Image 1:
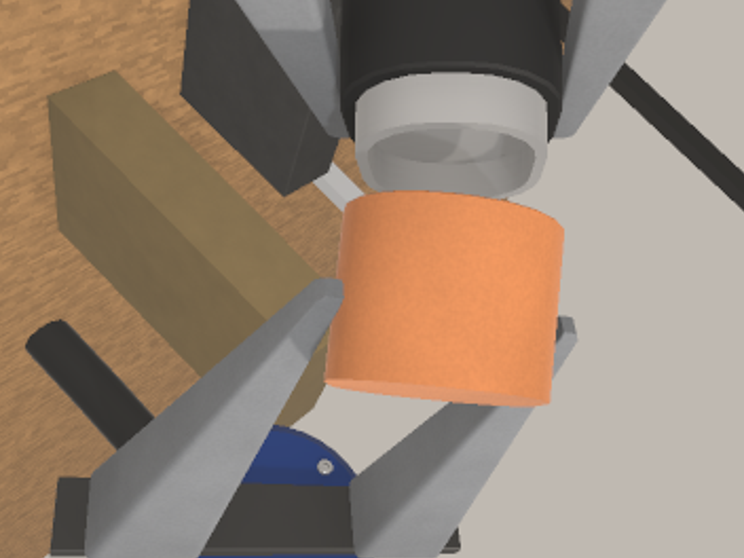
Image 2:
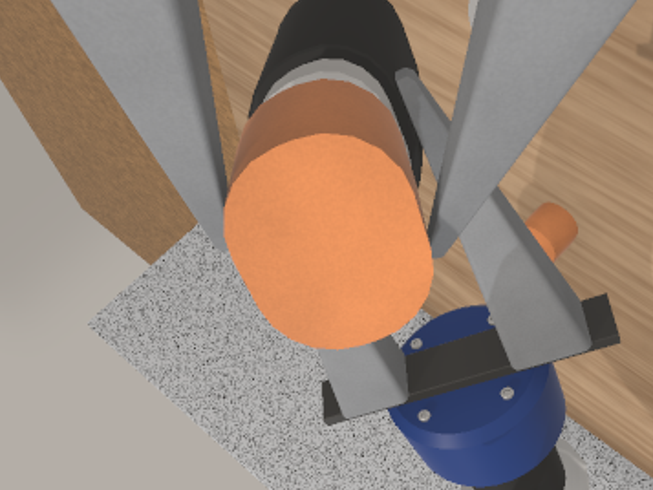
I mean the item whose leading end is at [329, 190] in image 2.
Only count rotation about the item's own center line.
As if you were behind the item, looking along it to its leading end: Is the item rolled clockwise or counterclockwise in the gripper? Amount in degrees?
Counterclockwise, 23 degrees
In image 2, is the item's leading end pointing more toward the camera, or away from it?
Away
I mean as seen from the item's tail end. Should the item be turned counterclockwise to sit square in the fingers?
No
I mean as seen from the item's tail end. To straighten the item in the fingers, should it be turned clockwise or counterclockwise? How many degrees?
Clockwise, 23 degrees
